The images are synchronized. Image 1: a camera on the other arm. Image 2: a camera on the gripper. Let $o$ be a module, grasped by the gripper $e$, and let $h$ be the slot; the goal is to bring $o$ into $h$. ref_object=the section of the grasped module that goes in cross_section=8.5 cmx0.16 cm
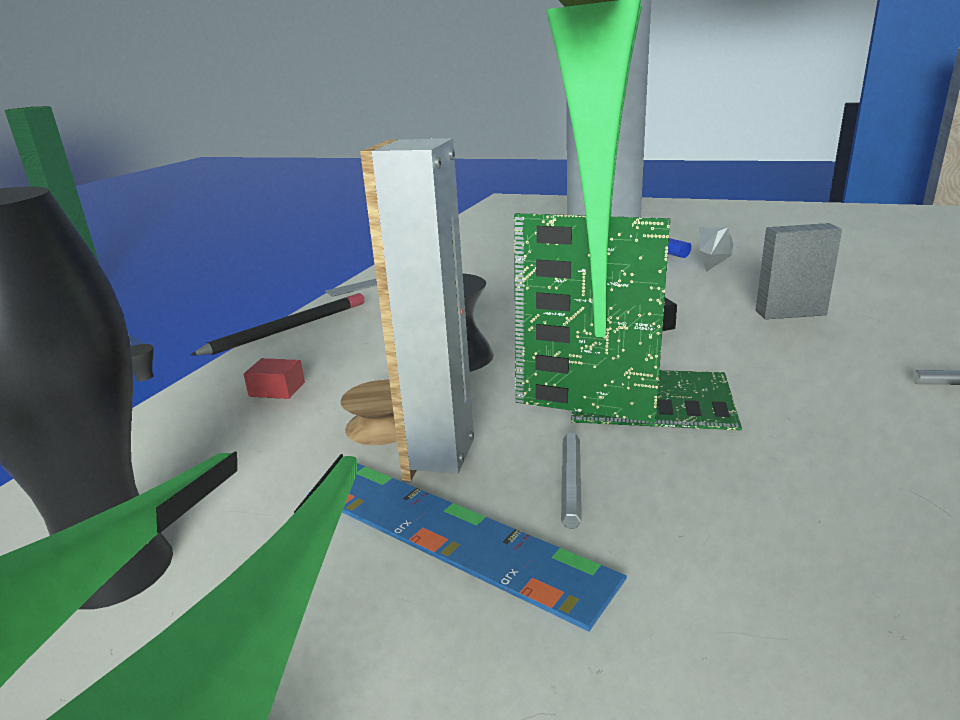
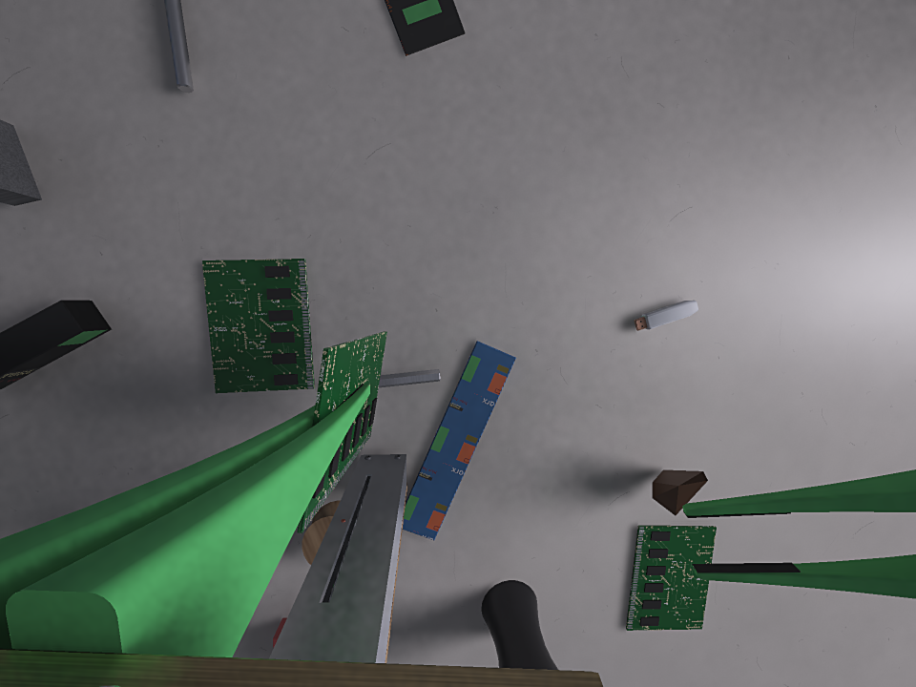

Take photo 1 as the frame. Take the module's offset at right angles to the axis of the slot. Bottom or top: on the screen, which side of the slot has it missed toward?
top
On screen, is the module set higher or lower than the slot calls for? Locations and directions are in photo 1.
higher
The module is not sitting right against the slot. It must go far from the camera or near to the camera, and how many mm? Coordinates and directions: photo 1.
Near to the camera, by 3.1 mm.
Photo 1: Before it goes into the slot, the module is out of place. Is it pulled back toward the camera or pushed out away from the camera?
Pushed out
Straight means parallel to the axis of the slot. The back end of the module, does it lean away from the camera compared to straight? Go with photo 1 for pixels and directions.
No
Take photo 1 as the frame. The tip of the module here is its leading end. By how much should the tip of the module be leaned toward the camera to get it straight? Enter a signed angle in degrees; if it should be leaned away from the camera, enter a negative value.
8°
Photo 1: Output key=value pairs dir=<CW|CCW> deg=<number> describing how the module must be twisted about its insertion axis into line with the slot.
dir=CCW deg=5
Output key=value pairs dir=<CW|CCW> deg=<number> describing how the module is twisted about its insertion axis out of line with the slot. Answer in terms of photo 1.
dir=CW deg=5
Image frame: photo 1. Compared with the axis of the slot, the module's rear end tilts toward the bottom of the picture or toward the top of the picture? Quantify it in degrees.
down, 3 deg
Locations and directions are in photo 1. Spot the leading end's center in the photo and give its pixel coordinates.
x=515, y=312
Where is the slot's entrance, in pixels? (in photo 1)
x=459, y=315
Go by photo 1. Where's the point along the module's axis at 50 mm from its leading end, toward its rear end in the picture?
x=630, y=322
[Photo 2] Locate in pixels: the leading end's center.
x=344, y=471
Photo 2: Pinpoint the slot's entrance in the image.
x=353, y=520
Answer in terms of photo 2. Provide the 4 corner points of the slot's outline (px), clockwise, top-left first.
x=366, y=476, x=370, y=476, x=329, y=596, x=323, y=596
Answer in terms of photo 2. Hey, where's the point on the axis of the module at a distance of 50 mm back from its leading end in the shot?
x=360, y=365
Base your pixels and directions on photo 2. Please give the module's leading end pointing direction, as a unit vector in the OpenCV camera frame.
[-0.17, 0.98, 0.08]
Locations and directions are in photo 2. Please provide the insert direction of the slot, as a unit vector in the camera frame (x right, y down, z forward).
[-0.02, 1.00, 0.09]
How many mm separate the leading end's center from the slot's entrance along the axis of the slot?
24.4 mm
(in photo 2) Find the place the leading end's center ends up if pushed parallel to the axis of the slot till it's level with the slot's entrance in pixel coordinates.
x=344, y=522
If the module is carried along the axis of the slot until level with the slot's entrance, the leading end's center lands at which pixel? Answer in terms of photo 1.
x=461, y=310
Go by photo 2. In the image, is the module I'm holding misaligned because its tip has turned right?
No
